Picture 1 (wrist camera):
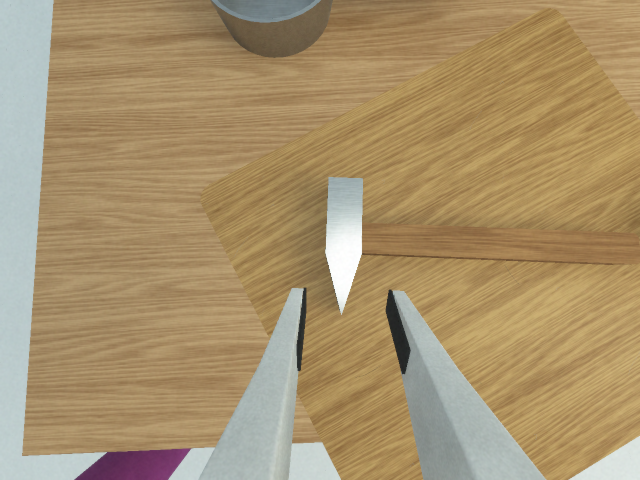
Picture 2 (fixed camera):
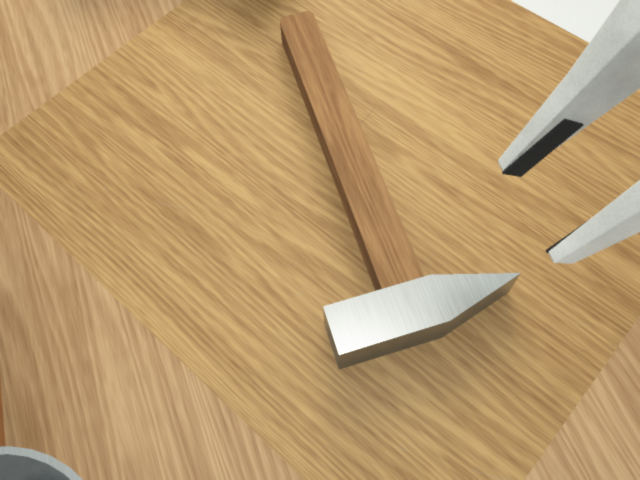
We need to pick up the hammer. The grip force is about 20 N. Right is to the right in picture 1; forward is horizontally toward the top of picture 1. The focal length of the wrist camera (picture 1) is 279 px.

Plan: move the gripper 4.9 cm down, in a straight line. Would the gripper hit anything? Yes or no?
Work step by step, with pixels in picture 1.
Path of the gripper's tip: (346, 298) to (340, 292)
Height above the table: 11.1 cm to 6.3 cm
Nothing is in the way.
Answer: No
